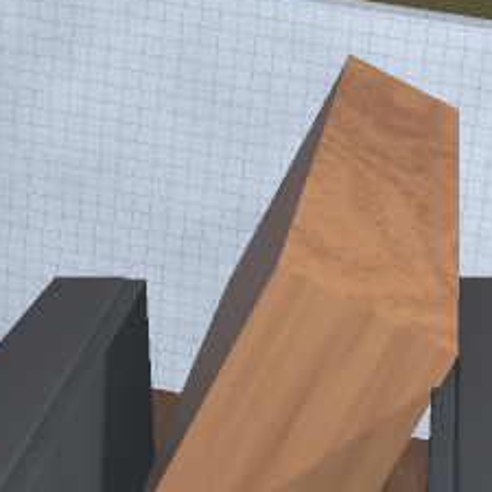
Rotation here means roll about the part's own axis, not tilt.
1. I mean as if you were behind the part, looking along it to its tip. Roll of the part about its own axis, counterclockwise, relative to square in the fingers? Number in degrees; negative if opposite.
-28
